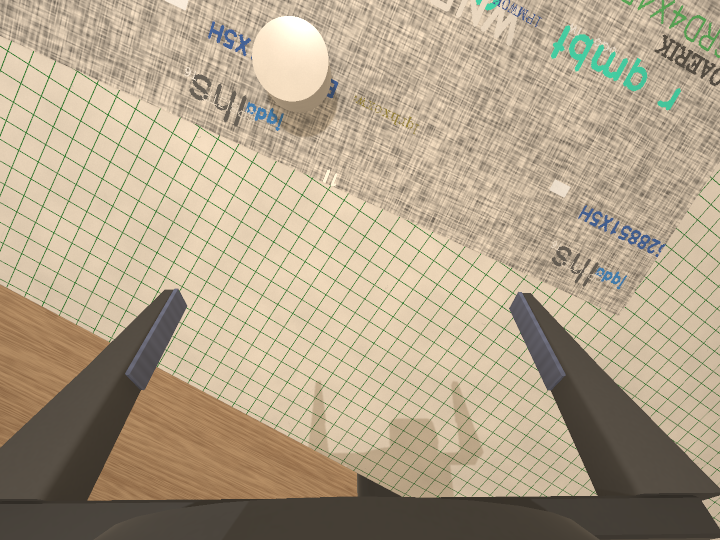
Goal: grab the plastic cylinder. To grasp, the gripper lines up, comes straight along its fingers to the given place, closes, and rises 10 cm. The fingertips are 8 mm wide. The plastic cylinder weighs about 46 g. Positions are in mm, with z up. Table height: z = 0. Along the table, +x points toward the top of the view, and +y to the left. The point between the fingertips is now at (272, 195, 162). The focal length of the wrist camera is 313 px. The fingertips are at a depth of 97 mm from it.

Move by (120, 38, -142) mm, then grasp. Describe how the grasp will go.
It's held firmly, and lifts cleanly.
